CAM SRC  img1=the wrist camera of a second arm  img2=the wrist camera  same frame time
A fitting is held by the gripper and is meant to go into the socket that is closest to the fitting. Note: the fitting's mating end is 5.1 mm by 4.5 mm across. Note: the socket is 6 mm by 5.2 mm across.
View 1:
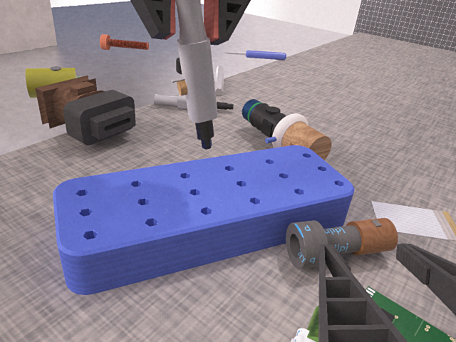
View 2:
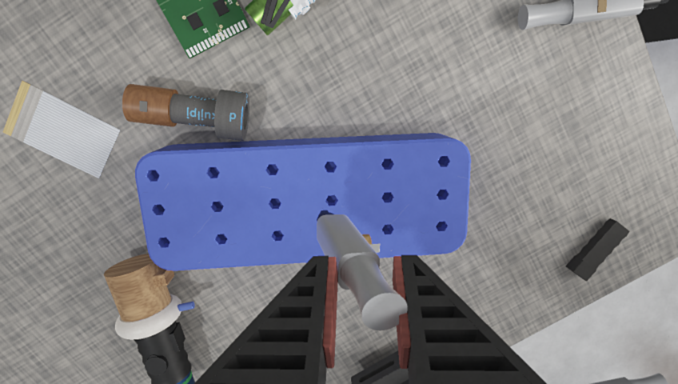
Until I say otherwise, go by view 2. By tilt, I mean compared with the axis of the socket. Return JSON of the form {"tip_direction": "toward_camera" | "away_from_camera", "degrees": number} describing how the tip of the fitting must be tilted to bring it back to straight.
{"tip_direction": "away_from_camera", "degrees": 2}
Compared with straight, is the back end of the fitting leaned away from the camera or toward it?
Away from the camera
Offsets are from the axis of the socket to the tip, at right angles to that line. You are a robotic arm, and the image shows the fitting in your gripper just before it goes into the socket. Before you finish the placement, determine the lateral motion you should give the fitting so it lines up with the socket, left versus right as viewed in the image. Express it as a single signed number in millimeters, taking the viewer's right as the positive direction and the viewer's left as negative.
+4 mm
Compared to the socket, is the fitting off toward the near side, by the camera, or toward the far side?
Toward the near side, 2 mm.
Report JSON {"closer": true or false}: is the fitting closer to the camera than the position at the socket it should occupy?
{"closer": true}
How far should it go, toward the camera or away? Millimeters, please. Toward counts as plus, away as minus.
-2 mm
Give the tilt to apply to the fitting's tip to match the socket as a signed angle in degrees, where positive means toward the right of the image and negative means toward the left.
+9°
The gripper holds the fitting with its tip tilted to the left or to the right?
The tip is tilted to the left.
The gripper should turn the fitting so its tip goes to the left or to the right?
So the tip goes to the right.
